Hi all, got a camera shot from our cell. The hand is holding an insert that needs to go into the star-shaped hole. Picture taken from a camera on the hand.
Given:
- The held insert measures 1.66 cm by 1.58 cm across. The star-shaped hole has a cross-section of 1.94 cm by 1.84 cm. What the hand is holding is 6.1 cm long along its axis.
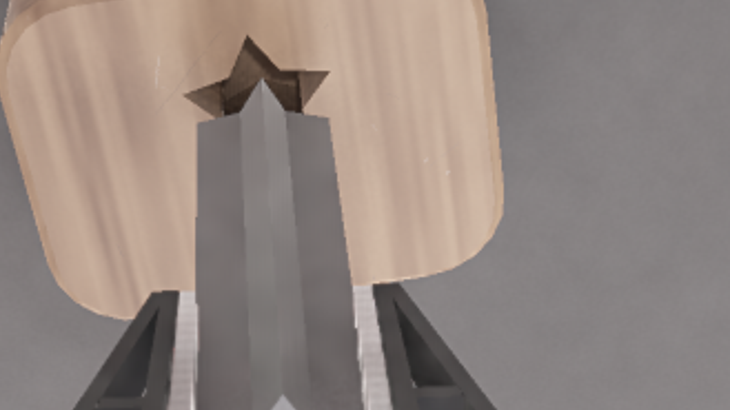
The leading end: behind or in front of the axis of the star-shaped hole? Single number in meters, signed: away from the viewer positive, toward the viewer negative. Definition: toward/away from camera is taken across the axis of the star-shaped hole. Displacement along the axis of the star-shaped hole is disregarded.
0.0012
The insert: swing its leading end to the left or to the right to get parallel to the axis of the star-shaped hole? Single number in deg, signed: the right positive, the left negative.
0
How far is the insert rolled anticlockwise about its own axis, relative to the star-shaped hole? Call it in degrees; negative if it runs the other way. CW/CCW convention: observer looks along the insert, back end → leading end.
-8
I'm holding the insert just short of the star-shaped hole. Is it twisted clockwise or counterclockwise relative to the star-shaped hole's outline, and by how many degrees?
Clockwise, 8 degrees.
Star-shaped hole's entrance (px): (259, 104)
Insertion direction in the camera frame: [-0.05, -0.52, 0.85]
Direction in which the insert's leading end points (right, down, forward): [-0.05, -0.51, 0.86]
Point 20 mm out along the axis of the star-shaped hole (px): (265, 185)
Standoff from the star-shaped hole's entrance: 0.0068 m
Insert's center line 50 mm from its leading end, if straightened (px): (281, 391)
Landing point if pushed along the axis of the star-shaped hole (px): (261, 112)
